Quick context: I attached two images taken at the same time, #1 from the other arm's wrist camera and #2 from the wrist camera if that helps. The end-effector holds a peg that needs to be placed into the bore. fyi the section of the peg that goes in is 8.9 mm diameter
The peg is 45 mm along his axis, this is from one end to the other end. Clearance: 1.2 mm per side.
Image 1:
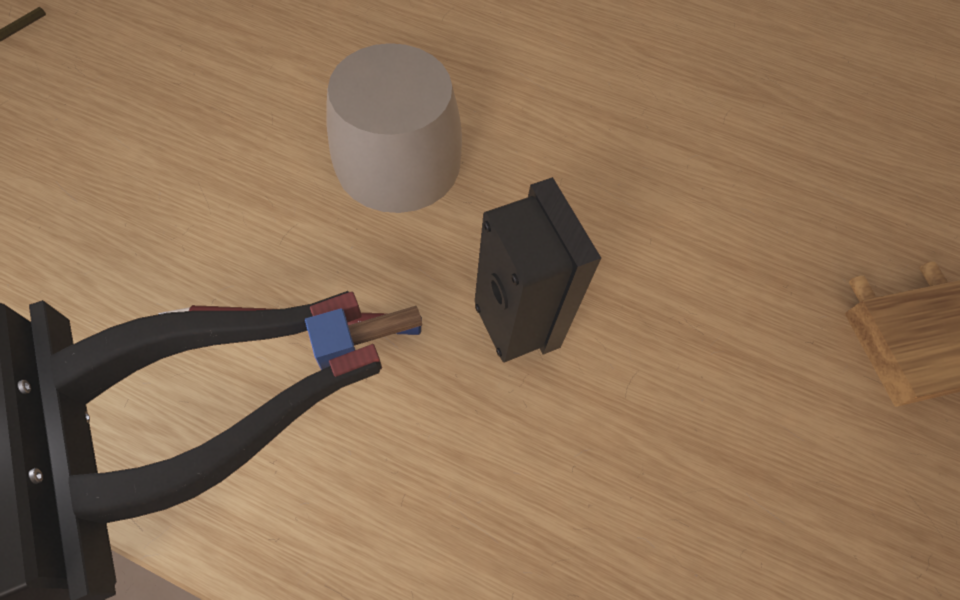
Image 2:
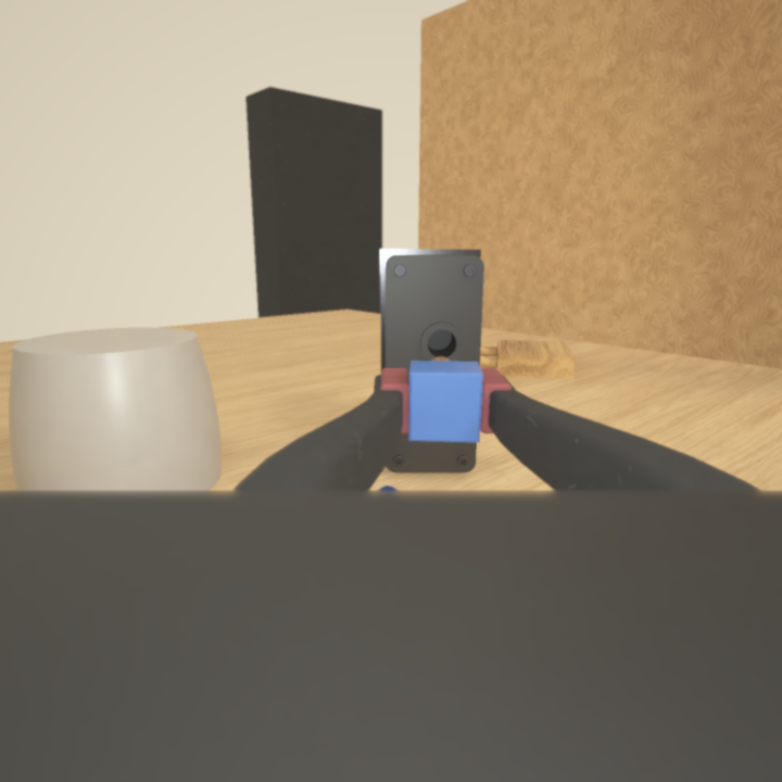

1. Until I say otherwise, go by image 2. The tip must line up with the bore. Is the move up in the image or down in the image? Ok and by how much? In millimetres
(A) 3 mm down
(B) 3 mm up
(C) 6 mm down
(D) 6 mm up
B
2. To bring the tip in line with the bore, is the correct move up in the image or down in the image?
Up
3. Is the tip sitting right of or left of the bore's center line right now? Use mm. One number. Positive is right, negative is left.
-4
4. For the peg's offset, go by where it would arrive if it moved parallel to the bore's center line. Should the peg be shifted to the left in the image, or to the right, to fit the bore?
It should be shifted to the right.
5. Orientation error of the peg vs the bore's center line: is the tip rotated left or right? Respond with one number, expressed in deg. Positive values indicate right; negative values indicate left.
4
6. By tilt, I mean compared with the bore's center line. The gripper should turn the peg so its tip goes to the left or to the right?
So the tip goes to the left.
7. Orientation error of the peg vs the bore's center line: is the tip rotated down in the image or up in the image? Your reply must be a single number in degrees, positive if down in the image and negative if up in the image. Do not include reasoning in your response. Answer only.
0
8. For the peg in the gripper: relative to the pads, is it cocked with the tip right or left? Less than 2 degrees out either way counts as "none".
Right
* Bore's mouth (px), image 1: (496, 292)
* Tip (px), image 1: (419, 315)
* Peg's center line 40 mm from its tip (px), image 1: (326, 343)
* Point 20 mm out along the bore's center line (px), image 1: (453, 308)
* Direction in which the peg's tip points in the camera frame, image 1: [0.94, -0.28, 0.20]
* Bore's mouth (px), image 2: (442, 343)
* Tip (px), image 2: (440, 370)
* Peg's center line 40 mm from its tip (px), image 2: (444, 402)
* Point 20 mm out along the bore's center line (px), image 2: (447, 353)
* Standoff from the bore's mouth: 34 mm
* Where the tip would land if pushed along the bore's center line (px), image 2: (432, 350)
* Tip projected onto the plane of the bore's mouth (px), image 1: (492, 288)
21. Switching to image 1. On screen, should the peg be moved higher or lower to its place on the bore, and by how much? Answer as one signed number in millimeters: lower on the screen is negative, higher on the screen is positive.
-2 mm
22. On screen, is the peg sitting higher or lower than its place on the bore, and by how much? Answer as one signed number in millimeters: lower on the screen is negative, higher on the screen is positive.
+2 mm
